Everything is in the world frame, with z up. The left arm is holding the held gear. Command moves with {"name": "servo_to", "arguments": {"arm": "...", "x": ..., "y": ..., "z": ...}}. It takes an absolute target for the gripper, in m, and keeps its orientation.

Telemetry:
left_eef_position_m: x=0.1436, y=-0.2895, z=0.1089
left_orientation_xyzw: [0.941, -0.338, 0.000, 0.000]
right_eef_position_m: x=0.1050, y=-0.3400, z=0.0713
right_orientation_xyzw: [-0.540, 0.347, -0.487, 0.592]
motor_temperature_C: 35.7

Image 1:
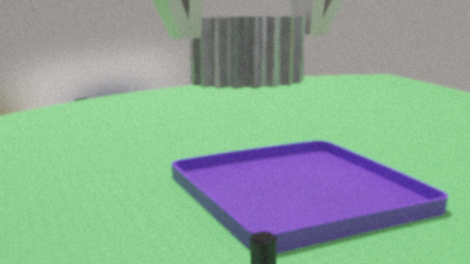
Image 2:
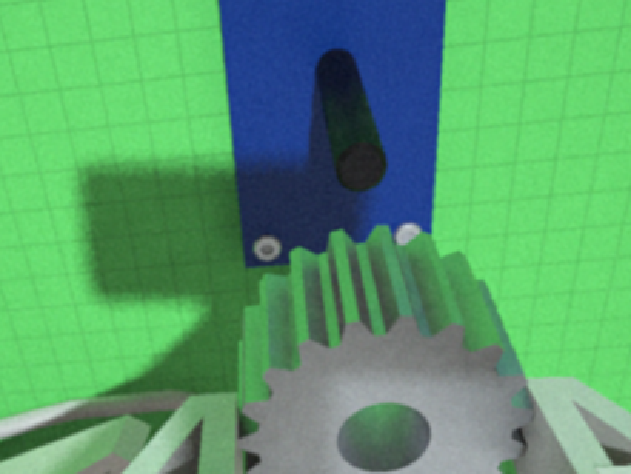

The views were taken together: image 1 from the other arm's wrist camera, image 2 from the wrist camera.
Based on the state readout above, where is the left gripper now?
x=0.1436, y=-0.2895, z=0.1089
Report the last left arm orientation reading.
[0.941, -0.338, 0.000, 0.000]
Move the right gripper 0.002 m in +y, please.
{"name": "servo_to", "arguments": {"arm": "right", "x": 0.1050, "y": -0.3380, "z": 0.0713}}
